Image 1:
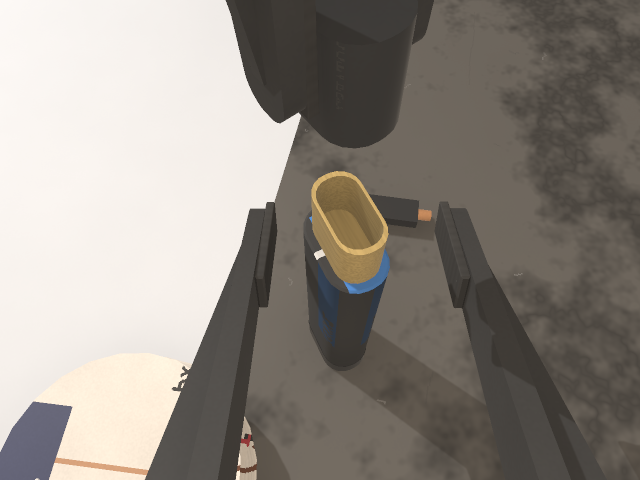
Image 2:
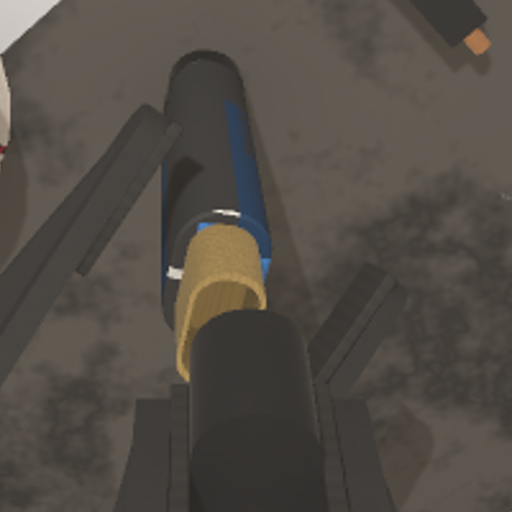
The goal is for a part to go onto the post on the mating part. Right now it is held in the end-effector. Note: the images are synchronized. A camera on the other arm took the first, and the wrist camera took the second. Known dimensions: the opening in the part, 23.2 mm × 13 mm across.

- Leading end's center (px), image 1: (335, 95)
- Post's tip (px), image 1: (348, 211)
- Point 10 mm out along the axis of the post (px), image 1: (351, 186)
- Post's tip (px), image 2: (220, 332)
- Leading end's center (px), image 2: (247, 388)
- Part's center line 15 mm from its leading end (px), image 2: (252, 460)
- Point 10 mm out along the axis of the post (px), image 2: (223, 369)
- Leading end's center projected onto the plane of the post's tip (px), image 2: (236, 284)
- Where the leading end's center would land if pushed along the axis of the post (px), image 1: (332, 179)
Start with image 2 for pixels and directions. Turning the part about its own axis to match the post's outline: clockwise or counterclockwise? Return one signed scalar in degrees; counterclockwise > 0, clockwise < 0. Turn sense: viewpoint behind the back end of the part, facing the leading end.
-11
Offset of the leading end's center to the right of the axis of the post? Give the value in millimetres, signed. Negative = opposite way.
3.2
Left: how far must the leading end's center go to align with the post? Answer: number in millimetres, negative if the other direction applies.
3.2
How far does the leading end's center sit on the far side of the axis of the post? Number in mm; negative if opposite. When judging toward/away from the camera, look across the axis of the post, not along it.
-8.6
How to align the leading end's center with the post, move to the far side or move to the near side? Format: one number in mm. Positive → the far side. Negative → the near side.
8.6
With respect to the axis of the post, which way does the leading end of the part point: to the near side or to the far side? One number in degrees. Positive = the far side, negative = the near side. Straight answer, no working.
0
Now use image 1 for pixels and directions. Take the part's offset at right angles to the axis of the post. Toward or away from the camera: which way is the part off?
Away from the camera
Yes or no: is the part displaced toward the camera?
No
